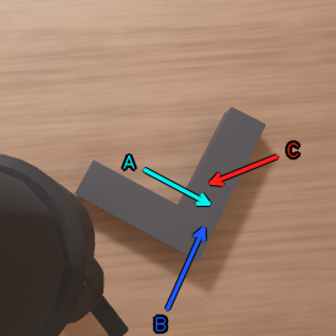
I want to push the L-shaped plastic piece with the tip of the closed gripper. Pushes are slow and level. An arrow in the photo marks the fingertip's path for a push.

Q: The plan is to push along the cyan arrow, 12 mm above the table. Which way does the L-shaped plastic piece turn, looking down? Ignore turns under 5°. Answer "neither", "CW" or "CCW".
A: neither

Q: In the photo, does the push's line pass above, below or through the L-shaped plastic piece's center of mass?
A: Through it

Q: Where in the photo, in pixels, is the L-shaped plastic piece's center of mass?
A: (179, 189)

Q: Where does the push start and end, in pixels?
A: From (145, 170) to (208, 203)
